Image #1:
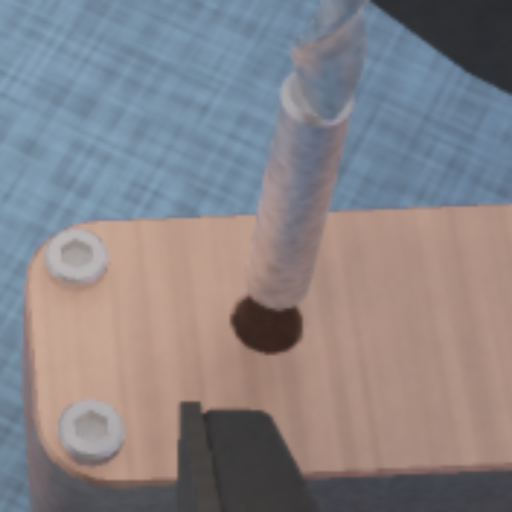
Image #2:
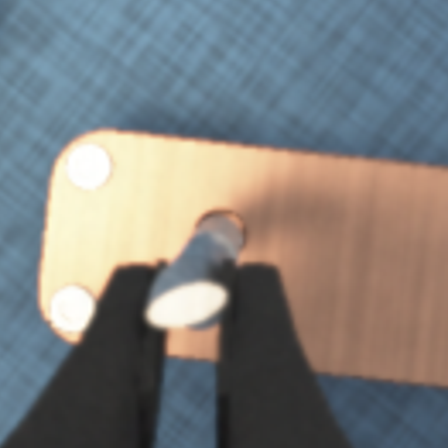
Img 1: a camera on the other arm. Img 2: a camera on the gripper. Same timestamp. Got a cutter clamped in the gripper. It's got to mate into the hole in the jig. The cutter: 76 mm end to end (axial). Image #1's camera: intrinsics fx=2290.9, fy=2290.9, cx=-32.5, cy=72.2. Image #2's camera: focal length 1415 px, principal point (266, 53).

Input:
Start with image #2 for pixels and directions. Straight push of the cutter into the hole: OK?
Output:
Yes. It's lined up and straight, so slide it straight in.
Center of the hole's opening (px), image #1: (268, 320)
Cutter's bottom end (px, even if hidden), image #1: (276, 283)
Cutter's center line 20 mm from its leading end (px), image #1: (299, 178)
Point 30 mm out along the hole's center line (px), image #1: (302, 164)
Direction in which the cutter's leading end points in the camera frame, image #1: [0.00, 0.57, 0.82]
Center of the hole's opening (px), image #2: (219, 236)
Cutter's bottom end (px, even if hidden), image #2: (218, 239)
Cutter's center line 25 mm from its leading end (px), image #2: (211, 254)
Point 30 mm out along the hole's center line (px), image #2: (211, 253)
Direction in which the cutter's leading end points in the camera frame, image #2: [0.00, 0.06, 1.00]
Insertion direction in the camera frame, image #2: [0.00, 0.06, 1.00]
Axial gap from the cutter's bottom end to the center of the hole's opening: 7.6 mm
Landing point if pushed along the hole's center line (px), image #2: (220, 235)
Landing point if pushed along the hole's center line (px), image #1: (268, 320)
